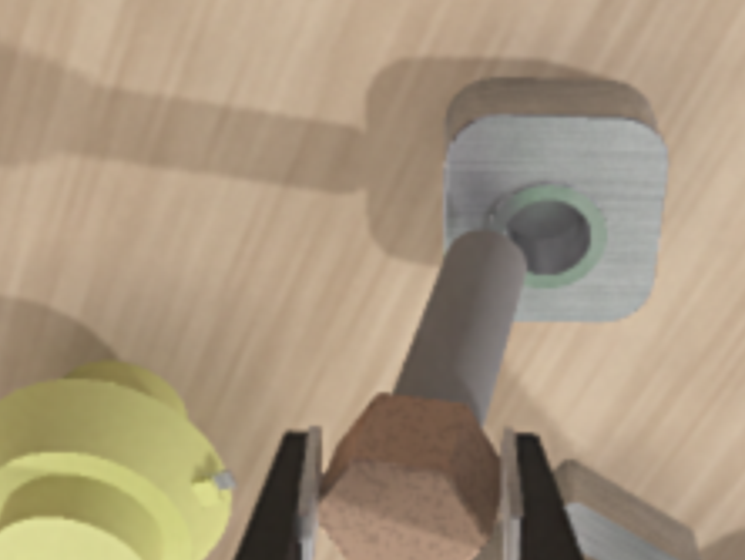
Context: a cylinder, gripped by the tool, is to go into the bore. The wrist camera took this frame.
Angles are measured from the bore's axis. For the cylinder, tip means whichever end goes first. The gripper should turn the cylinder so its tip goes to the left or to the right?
So the tip goes to the left.
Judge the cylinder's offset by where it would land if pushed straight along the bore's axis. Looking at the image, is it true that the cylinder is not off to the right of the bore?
Yes
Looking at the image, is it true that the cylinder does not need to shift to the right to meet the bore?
No
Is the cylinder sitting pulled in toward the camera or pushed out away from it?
Pulled in toward the camera, 2 mm.
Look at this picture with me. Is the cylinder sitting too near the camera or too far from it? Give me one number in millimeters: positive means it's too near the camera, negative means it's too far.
+2 mm
